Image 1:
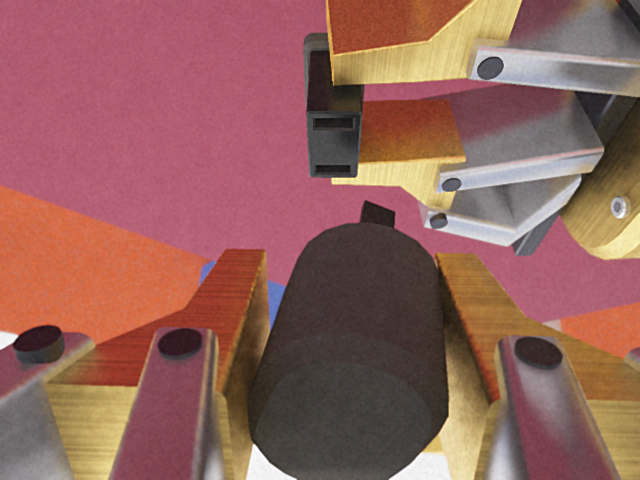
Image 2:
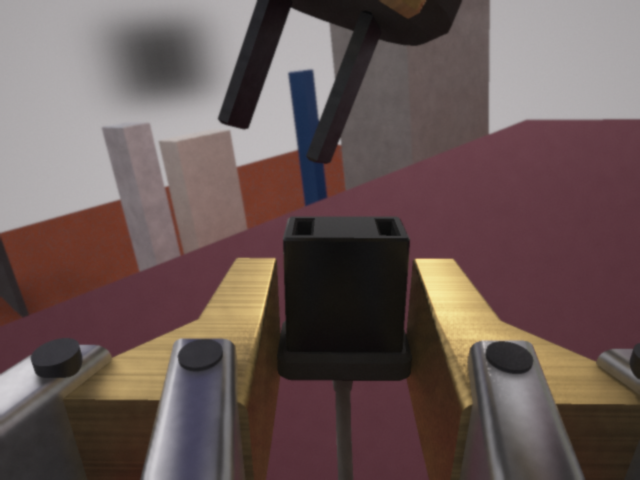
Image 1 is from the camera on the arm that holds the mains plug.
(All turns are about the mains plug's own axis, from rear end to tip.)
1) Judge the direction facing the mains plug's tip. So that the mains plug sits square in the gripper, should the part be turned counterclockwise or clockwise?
clockwise

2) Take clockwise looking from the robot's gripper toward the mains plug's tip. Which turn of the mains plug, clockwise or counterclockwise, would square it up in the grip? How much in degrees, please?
counterclockwise, 19.3°

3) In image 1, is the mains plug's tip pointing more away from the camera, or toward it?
away

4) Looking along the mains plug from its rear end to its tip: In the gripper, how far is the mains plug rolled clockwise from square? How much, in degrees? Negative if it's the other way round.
19.3
